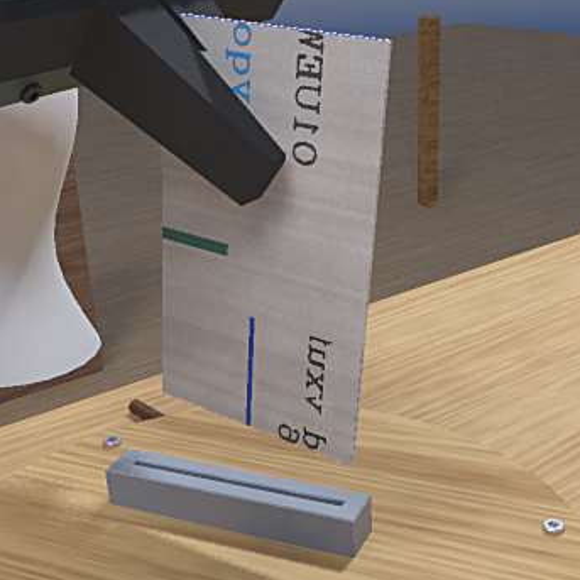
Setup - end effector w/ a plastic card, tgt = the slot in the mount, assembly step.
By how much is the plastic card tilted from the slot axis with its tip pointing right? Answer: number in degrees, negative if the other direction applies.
-5.8

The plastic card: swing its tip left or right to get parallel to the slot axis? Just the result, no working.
Right
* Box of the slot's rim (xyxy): [134, 460, 341, 504]

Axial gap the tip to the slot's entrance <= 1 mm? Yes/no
No

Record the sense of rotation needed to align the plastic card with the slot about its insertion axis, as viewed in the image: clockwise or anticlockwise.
anticlockwise

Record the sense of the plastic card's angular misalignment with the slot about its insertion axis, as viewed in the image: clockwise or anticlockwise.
clockwise
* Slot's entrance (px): [233, 481]
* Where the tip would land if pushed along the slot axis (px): [257, 486]
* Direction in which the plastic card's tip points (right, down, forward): [-0.04, 0.90, 0.43]

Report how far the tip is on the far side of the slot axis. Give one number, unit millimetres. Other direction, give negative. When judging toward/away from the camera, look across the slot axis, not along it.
-2.9
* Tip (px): [252, 427]

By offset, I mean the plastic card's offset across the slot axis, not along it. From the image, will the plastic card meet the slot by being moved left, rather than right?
Yes

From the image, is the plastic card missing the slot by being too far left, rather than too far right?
No
